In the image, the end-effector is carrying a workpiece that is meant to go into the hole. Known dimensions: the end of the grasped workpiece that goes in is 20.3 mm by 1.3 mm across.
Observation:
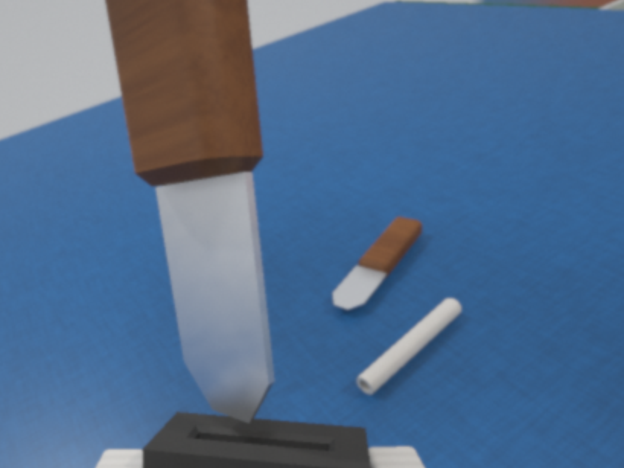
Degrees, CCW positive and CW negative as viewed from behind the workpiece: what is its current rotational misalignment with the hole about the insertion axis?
-34°
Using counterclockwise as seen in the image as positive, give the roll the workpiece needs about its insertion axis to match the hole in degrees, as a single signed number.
34
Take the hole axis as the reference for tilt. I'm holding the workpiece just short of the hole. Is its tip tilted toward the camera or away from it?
Away from the camera.
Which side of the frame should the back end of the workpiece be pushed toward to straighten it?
Right
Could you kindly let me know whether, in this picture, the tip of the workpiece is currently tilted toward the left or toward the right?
The tip is tilted toward the right.
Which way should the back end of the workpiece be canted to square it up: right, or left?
It should be canted right.
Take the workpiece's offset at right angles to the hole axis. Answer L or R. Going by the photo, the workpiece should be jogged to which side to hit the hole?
R
